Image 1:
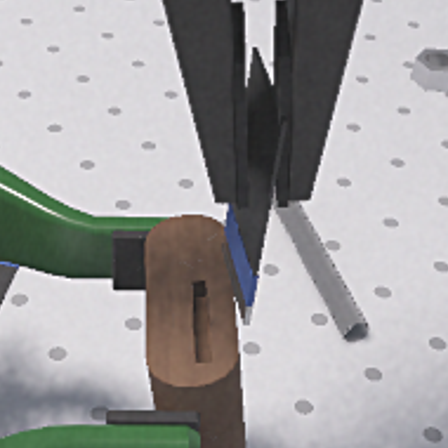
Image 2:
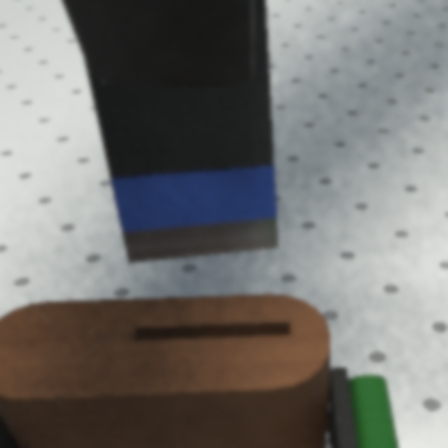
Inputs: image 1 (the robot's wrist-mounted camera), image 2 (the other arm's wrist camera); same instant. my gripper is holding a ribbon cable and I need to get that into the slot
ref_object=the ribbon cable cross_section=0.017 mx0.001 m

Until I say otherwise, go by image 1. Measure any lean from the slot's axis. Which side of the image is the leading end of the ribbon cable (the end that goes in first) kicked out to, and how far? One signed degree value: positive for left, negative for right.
10°
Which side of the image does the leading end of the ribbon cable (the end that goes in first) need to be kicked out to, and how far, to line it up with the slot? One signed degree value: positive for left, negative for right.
-10°
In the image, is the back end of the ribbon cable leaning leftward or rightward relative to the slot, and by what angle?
Rightward, 10°
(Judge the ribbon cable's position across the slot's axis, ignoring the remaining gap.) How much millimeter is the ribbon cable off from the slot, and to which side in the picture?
6 mm to the right
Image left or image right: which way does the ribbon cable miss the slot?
Image right
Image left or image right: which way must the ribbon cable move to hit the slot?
Image left
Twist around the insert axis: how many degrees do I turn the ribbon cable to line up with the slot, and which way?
8°, clockwise
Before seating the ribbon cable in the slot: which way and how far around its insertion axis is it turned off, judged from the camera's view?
counterclockwise 8°
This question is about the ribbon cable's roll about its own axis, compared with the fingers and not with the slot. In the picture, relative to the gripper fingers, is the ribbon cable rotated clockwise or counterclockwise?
It's rotated counterclockwise.
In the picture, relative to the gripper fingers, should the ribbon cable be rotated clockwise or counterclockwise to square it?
It should be rotated clockwise.
